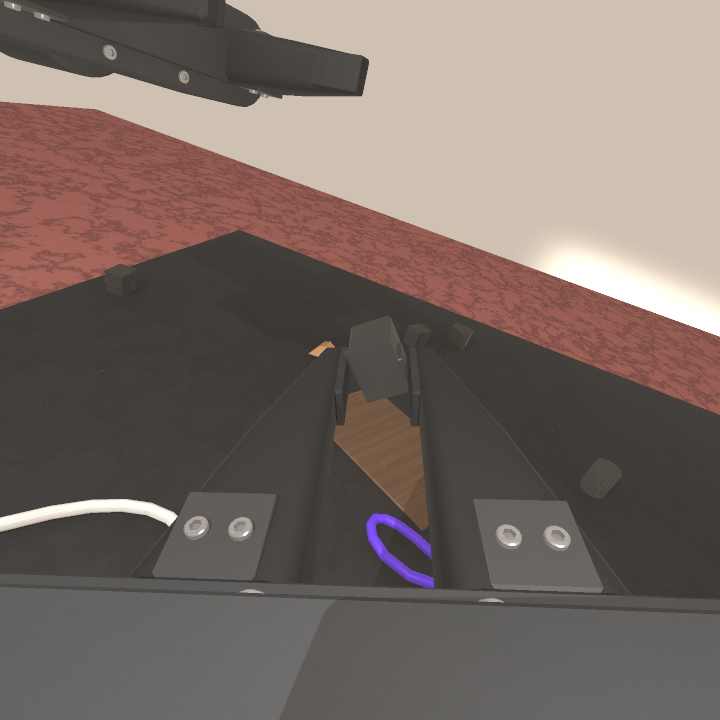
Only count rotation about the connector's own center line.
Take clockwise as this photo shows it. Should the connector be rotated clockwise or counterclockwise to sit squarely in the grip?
clockwise

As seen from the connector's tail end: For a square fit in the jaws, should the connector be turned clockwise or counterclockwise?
clockwise

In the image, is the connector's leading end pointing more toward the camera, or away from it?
away

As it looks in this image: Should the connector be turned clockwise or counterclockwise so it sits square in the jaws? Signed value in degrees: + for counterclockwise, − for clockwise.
-20.0

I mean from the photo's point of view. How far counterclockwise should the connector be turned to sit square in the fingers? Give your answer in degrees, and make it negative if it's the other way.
-20.0
